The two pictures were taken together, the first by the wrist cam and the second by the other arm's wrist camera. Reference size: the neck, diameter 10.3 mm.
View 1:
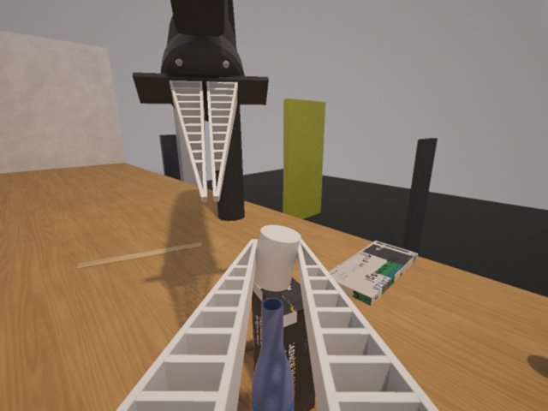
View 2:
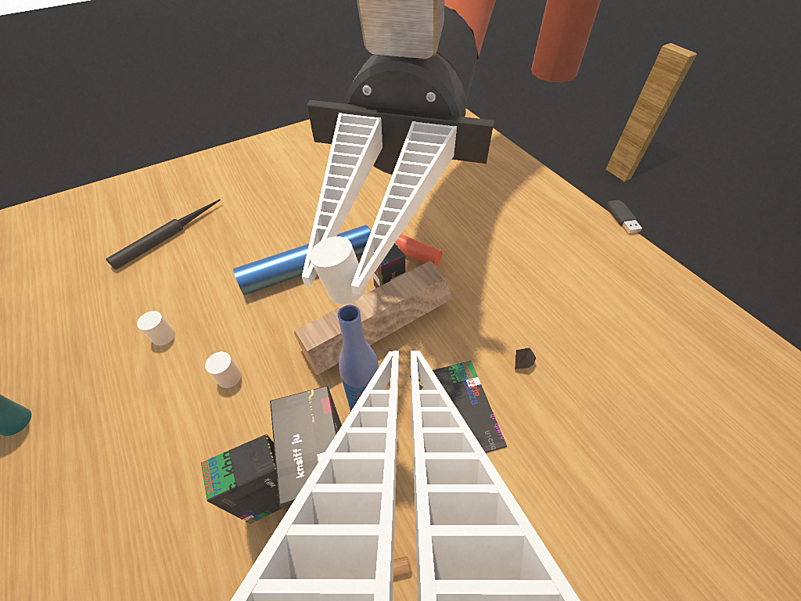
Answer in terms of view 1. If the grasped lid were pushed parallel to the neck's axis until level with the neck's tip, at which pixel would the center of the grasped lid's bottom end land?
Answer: (271,308)

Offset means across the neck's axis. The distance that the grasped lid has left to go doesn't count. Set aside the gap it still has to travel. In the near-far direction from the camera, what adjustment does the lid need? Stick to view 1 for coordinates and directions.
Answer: Move it farther from the camera.

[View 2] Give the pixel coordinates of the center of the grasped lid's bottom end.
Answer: (347,289)

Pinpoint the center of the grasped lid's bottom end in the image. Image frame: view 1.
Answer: (271,279)

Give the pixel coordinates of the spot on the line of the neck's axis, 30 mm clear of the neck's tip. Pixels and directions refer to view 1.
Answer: (271,244)

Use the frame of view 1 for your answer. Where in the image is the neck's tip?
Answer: (272,304)

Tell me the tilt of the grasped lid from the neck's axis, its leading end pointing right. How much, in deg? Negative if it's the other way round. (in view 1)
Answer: -11

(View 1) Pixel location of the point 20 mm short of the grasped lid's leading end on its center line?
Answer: (279,238)

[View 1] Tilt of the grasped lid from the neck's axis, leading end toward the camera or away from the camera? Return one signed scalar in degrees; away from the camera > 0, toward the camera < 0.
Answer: 1

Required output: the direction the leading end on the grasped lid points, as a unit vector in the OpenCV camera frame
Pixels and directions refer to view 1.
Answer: [-0.18, 0.94, 0.29]

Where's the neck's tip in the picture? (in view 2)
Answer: (348,313)

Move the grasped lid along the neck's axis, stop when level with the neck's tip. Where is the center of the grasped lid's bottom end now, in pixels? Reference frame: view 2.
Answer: (351,309)

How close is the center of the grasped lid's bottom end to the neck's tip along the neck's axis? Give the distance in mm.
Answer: 14.4 mm

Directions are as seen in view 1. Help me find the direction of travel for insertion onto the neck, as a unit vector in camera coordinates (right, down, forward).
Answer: [0.01, 0.96, 0.29]

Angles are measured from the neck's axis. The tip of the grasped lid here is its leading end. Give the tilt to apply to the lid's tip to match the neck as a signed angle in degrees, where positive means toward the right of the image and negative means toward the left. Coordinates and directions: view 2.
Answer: -9°

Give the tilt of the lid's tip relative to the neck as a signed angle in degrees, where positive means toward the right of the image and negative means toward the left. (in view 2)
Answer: +9°
